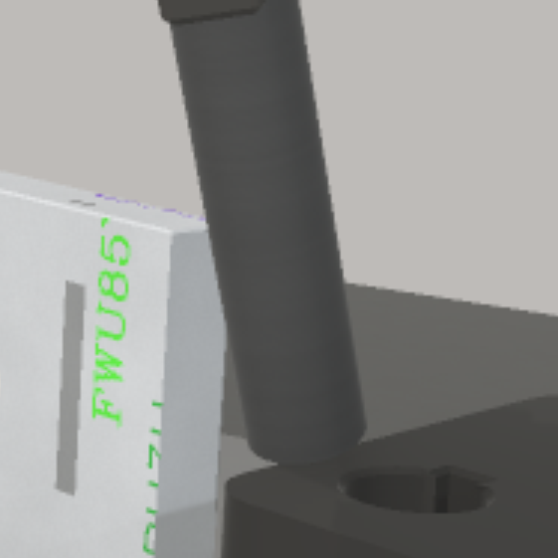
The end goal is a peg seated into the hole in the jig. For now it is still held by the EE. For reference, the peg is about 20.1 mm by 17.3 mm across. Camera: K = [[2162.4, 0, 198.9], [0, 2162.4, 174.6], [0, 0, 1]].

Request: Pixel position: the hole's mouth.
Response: (415, 489)

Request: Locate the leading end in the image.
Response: (306, 431)

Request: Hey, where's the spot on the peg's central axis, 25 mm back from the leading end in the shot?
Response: (279, 276)

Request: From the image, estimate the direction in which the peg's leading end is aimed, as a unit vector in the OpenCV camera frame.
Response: [0.17, 0.90, 0.39]

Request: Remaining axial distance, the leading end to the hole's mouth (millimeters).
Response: 3.1 mm

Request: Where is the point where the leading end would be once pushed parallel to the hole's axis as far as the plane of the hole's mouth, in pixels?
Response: (305, 452)

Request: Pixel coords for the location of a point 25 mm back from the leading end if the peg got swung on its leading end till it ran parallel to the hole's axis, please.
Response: (318, 259)

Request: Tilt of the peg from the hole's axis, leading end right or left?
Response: right

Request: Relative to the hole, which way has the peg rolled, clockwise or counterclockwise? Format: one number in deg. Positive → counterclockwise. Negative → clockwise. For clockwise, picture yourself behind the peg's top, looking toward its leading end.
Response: 40

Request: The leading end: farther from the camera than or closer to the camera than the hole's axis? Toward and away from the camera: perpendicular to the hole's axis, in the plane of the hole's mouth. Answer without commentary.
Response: farther

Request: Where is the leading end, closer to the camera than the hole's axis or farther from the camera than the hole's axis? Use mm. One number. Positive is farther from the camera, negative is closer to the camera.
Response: 13.7

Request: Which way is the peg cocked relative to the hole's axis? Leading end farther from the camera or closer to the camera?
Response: farther

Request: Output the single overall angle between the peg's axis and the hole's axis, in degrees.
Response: 20
